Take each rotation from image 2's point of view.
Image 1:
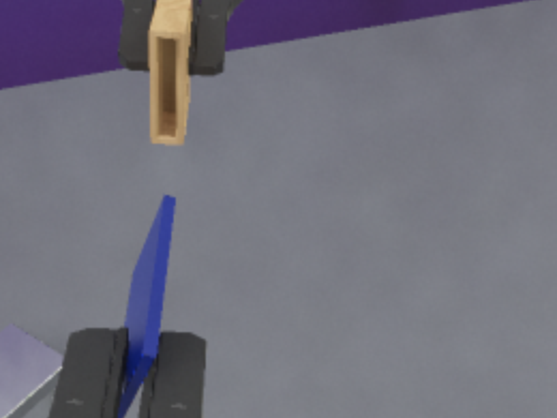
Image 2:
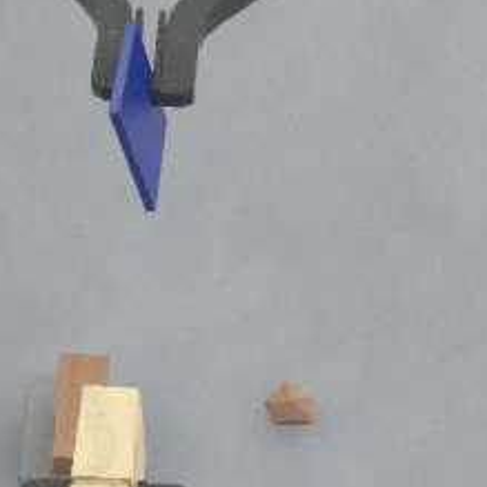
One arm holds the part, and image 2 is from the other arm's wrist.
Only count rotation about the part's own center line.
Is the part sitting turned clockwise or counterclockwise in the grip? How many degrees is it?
16.0 deg counterclockwise
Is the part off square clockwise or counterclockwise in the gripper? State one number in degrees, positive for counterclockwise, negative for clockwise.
+16.0
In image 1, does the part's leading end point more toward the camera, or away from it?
Away
